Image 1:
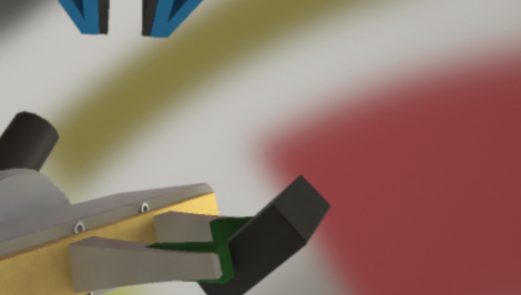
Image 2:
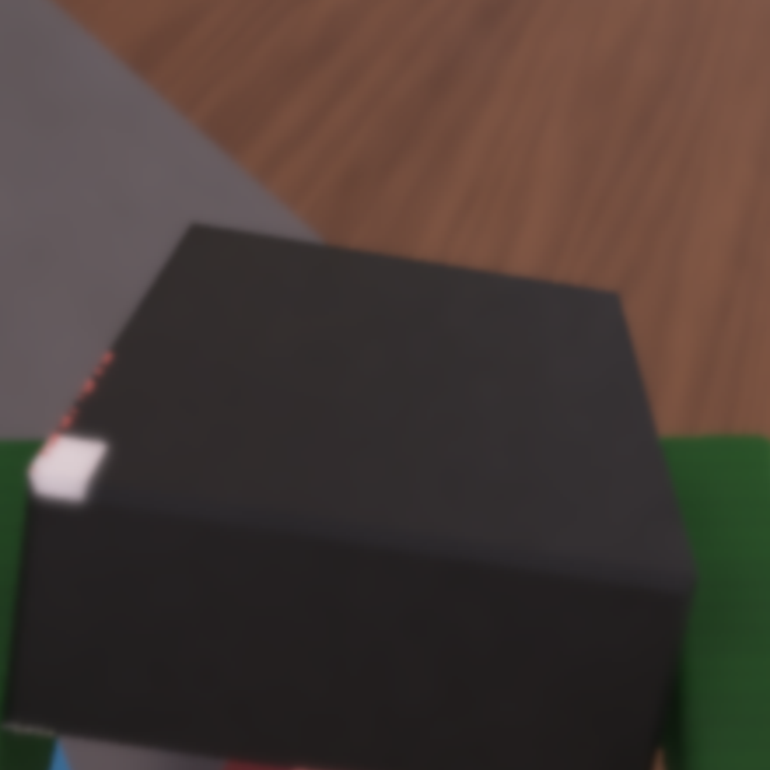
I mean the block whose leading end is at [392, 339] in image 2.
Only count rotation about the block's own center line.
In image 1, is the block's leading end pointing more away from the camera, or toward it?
toward

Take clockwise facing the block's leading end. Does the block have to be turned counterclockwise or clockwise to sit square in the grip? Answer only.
clockwise

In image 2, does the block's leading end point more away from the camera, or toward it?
away
